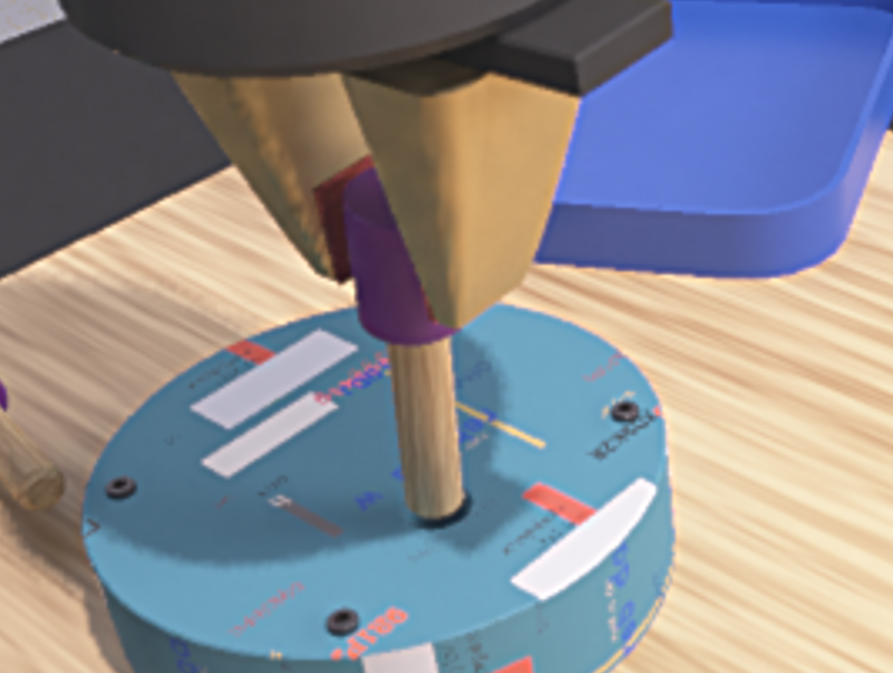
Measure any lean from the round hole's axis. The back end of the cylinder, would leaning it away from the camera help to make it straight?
Yes

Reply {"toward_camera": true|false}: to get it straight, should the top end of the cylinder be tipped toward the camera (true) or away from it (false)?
{"toward_camera": false}

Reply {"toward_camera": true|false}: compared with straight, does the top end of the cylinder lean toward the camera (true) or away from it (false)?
{"toward_camera": true}

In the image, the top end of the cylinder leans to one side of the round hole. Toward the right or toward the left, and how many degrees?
Toward the right, 4°

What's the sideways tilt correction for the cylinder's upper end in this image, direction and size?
Left, 4°

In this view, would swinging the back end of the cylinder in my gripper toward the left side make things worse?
No

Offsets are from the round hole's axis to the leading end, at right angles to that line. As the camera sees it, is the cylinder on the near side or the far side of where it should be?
the near side

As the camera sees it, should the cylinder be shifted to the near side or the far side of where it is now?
the far side
